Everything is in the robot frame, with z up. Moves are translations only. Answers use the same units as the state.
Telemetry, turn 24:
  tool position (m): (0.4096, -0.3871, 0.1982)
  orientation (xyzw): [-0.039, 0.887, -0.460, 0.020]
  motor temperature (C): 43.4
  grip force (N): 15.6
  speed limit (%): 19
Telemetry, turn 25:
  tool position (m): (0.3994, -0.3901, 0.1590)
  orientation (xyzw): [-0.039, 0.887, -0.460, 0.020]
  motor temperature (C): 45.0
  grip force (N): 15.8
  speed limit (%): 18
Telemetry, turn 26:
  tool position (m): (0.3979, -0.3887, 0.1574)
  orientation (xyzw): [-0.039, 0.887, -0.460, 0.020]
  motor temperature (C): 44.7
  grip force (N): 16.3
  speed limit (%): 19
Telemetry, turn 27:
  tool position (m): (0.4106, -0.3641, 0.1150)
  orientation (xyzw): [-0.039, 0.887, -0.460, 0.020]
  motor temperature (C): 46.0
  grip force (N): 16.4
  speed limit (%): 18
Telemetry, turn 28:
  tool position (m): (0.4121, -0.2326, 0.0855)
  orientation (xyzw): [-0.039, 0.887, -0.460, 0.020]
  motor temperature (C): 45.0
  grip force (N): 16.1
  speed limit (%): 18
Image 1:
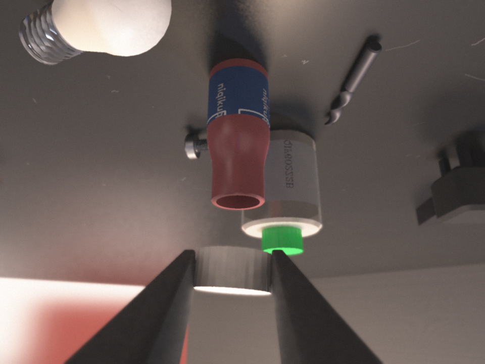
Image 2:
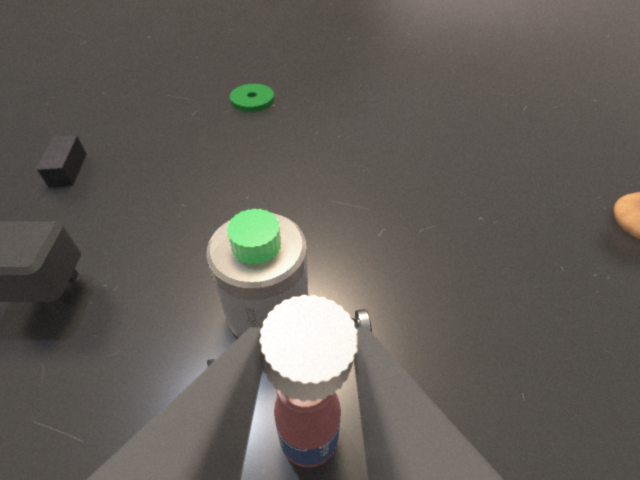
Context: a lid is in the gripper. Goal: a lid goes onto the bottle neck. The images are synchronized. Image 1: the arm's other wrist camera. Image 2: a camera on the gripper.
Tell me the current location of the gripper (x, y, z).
(0.4121, -0.2326, 0.0855)

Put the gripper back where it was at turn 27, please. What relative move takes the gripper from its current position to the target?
(-0.0015, -0.1315, 0.0295)
